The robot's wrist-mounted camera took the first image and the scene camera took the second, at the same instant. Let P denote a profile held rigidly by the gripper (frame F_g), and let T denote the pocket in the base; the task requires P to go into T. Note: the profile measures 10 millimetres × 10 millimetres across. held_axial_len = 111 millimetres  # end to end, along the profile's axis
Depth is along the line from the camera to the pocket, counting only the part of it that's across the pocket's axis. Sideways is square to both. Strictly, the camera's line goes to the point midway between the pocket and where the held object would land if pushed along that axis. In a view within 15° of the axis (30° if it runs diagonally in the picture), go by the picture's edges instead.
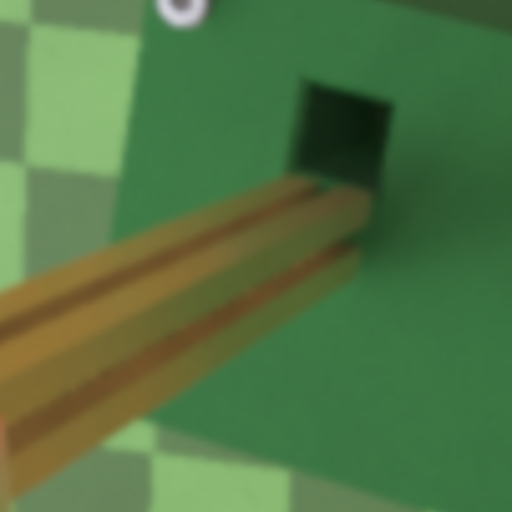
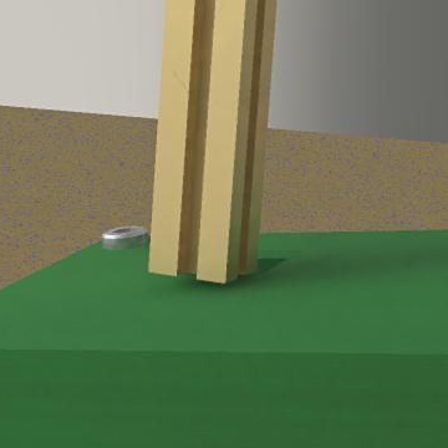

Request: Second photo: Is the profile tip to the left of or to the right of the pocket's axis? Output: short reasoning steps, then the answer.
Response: Tip at (203, 271), pocket at (236, 262)
Gap along the axis ≈ 1.4 mm
Pushed straight in, it lands at (204, 282)
Its miss has a component of 34.6 px left
Scale that way ≈ 8.12 px/mm
Offset = 34.6 / 8.12 = 4.3 mm
Answer: Left
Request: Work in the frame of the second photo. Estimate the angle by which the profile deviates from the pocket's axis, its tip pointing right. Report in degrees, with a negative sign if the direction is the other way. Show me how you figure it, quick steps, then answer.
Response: Tip at (203, 271)
30 mm back along its center line: (220, 22)
If it were straight, that would be at (175, 23)
The difference has a component of 44.8 px right
At about 8.51 px/mm, that's 44.8 / 8.51 = 5.3 mm
Its back end leans asin(5.3 / 30) = 10° that way, so its tip points left
Answer: -10
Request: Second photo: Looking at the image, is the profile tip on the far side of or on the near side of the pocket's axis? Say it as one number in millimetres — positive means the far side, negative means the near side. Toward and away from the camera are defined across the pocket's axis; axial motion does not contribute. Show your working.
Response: The second photo: tip at (203, 271), pocket at (236, 262)
The first photo: tip at (321, 226), pocket at (341, 137)
Let g be the gap along the axis, d the offset away from the second photo's camera, and s the offset to the right in the second photo
s ≈ -4.3 mm
In the second photo it looks -0.7 mm out along the axis: 0.98 g + 0.21 d = -0.7
In the first photo it looks 8.8 mm across the axis (down is positive): -0.99 d + 0.13 s = 8.8
Solving: g = 1.3 mm, d = -9.5 mm
Answer: -9.5
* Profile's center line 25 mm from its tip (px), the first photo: (237, 270)
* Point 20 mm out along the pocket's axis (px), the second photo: (219, 104)
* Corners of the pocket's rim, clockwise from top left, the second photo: (180, 272), (215, 252), (292, 251), (259, 272)
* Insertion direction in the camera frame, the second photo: [0.12, 0.97, 0.23]
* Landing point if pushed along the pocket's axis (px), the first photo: (327, 223)
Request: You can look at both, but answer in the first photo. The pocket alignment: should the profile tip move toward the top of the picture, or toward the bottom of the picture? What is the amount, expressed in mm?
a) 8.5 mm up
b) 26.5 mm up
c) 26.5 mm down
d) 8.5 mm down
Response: a
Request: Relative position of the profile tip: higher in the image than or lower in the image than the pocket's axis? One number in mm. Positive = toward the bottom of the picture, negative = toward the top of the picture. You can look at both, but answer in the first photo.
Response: 8.5
